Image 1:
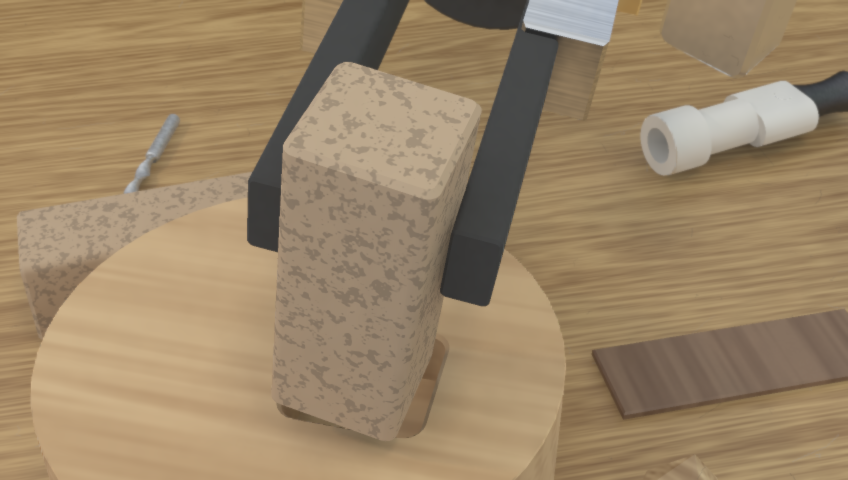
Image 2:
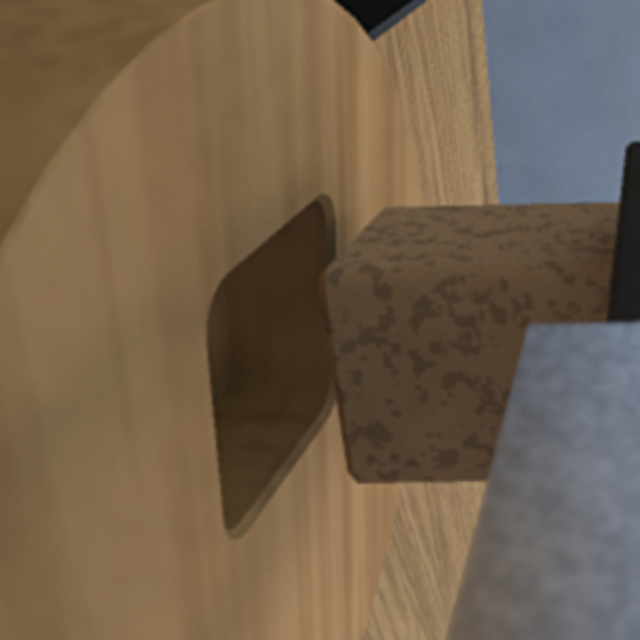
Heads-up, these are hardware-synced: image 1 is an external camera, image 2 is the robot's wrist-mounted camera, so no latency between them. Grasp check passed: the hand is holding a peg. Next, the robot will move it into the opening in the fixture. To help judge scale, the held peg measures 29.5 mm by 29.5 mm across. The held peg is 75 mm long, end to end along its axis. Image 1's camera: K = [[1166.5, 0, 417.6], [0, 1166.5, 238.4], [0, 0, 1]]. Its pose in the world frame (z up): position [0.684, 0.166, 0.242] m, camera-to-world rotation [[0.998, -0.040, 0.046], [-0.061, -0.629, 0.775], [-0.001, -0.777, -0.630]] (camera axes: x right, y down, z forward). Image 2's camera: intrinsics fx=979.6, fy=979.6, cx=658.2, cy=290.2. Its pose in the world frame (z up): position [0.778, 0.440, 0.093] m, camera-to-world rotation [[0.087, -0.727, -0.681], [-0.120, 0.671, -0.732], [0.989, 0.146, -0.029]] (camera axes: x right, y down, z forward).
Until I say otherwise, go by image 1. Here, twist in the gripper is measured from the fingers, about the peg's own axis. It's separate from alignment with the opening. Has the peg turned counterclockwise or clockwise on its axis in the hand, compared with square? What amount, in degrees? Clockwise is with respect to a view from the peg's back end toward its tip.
5 degrees clockwise

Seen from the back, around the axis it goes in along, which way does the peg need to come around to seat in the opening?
Counterclockwise

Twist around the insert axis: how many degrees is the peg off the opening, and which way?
5°, clockwise

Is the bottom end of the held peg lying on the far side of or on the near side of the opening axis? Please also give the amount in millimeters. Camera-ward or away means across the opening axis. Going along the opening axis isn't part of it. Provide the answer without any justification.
7.8 mm to the near side

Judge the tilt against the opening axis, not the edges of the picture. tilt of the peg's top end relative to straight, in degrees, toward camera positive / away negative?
+7°

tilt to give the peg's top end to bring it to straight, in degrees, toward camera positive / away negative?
-7°

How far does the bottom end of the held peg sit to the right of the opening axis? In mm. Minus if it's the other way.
-2.7

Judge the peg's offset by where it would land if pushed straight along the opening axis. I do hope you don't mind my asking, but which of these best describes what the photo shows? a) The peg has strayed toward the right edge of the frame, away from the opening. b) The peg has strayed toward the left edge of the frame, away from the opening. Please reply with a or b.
b

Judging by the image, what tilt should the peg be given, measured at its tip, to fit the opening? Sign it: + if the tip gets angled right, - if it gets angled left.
6°

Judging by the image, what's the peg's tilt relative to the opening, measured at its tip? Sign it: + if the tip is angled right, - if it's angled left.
-6°
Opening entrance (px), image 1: x=365, y=373
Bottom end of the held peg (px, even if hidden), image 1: x=353, y=375
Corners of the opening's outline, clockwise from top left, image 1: x=318, y=315, x=449, y=337, x=417, y=438, x=275, y=412
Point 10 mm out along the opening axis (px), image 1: x=363, y=343
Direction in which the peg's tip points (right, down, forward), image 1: [-0.12, 0.69, 0.71]
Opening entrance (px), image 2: x=284, y=358
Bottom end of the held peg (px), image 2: x=365, y=338
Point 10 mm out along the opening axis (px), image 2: x=361, y=370
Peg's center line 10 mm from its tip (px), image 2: x=439, y=336
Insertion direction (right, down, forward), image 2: [-0.99, -0.15, 0.03]
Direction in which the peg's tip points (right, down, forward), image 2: [-1.00, 0.02, 0.01]
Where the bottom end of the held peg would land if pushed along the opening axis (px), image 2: x=310, y=329
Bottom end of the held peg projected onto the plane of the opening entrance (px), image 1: x=354, y=398
